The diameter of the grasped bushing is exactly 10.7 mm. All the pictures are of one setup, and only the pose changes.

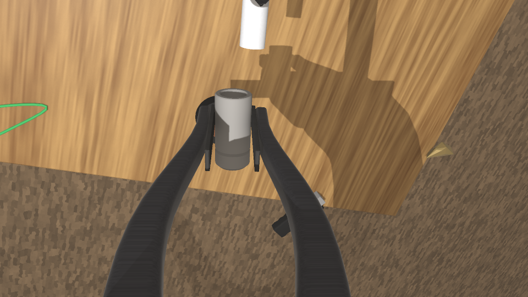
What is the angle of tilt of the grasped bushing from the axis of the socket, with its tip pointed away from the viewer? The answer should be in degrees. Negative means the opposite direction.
1.7
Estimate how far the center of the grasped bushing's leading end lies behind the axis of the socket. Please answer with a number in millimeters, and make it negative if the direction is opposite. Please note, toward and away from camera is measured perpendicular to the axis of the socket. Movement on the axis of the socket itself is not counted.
1
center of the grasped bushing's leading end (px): (252, 46)
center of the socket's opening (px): (233, 93)
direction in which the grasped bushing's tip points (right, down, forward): [-0.10, 0.89, 0.45]

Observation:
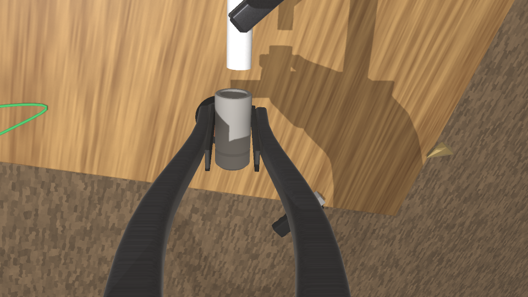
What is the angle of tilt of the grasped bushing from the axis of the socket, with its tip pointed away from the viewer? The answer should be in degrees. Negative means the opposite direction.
0.0
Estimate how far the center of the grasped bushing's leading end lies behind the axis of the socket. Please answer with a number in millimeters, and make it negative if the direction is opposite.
0
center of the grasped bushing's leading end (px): (238, 67)
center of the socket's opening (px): (233, 93)
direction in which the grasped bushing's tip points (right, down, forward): [-0.05, 0.90, 0.43]

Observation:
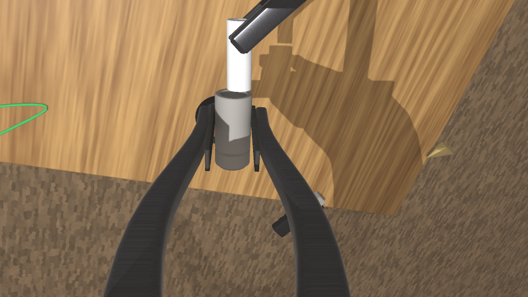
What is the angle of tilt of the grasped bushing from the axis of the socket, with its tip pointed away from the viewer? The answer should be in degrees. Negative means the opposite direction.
0.0
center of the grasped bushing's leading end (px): (239, 88)
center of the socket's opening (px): (233, 93)
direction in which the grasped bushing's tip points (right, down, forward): [-0.04, 0.90, 0.43]

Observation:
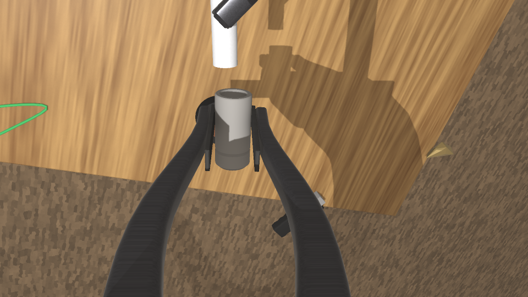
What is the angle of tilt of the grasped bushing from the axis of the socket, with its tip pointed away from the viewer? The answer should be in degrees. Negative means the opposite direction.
2.4
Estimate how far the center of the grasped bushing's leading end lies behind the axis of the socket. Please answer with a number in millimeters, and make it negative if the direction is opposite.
4
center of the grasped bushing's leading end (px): (225, 64)
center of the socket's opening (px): (233, 93)
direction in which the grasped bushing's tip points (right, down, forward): [-0.02, 0.88, 0.47]

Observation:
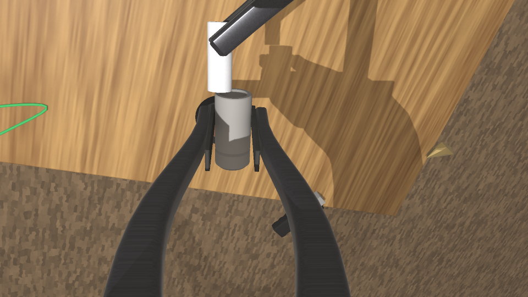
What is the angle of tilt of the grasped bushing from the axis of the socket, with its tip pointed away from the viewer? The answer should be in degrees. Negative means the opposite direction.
-6.2
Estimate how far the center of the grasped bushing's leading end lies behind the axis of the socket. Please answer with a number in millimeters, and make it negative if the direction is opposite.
2
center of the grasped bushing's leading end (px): (219, 90)
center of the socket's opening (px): (233, 93)
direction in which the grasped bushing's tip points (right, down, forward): [-0.05, 0.94, 0.33]

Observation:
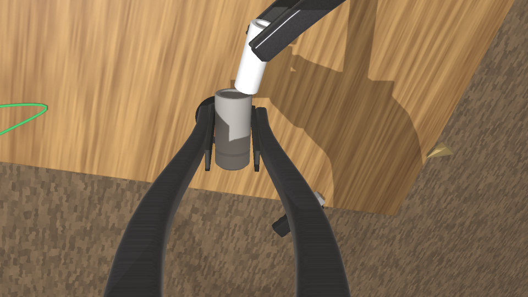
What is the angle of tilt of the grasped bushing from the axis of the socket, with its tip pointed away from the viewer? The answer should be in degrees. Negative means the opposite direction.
14.5
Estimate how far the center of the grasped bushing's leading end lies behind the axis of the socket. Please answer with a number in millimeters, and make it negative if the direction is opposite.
-2
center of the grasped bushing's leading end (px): (246, 87)
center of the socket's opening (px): (233, 93)
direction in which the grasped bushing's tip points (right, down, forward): [-0.27, 0.74, 0.61]

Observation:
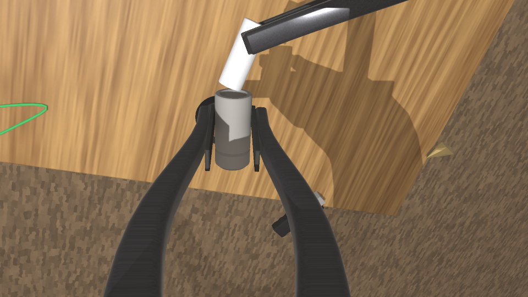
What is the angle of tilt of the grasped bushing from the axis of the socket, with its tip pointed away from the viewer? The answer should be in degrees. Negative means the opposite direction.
-3.4
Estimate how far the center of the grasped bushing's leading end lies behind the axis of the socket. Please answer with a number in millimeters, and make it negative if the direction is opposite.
1
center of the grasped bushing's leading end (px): (229, 85)
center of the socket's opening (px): (233, 93)
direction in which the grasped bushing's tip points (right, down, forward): [-0.41, 0.85, 0.32]

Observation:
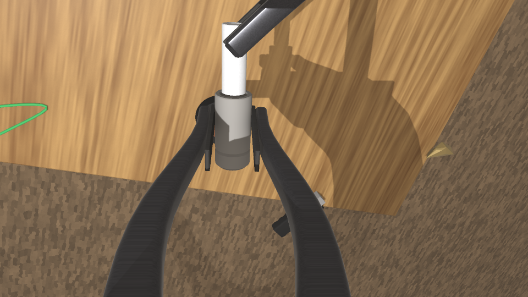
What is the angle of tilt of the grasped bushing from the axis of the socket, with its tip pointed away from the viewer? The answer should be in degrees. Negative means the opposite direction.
0.0
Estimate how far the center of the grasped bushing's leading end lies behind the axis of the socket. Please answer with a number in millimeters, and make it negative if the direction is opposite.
0
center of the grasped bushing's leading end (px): (233, 91)
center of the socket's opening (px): (233, 93)
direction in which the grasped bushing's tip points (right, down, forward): [-0.05, 0.90, 0.43]
